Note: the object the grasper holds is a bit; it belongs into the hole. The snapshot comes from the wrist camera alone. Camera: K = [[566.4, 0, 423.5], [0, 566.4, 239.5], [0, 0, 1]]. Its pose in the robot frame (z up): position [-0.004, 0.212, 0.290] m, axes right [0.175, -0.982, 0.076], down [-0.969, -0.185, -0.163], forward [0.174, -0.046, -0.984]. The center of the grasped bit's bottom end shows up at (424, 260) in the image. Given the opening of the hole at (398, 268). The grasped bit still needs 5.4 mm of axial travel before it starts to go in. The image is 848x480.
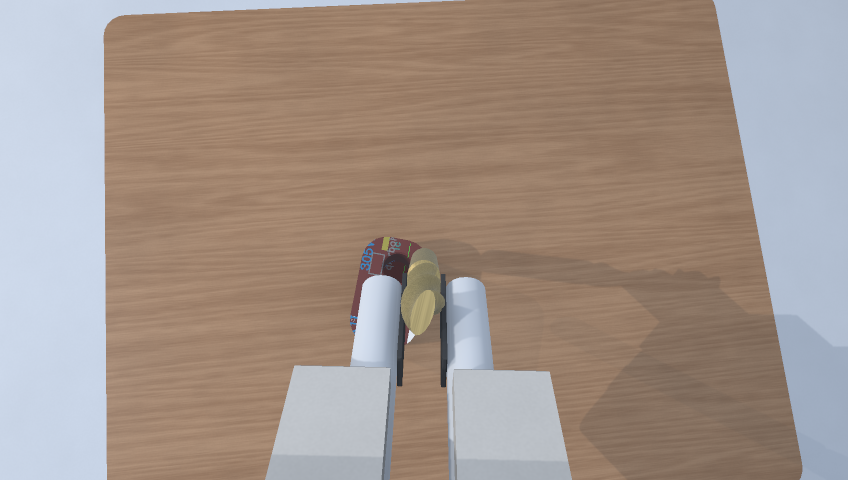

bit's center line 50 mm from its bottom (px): (423, 275)
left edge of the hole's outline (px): (383, 268)
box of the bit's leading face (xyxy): [413, 250, 434, 271]
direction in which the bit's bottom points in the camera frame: [0.00, -0.07, 1.00]
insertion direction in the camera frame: [-0.08, 0.16, 0.98]
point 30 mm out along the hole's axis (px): (400, 259)
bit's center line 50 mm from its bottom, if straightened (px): (434, 243)
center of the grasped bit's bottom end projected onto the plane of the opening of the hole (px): (423, 262)
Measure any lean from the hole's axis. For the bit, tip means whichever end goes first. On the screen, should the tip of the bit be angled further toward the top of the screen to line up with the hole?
No
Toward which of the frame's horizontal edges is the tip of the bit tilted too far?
Toward the top edge
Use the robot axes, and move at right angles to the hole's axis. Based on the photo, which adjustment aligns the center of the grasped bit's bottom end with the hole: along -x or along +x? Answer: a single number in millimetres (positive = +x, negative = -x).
-5
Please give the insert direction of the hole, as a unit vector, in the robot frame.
[0.00, 0.00, -1.00]
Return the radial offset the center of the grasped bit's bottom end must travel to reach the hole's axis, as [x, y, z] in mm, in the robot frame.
[-4.9, 10.9, 0.0]
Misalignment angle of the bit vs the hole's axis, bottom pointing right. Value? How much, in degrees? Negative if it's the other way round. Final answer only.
4
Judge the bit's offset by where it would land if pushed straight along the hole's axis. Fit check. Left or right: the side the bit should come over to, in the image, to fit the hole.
Left
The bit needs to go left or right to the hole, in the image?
Left
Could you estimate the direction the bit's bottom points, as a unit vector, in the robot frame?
[0.24, -0.04, -0.97]
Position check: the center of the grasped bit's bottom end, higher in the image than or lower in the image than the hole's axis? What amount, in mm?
higher, 3 mm
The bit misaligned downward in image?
No
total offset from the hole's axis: 12 mm
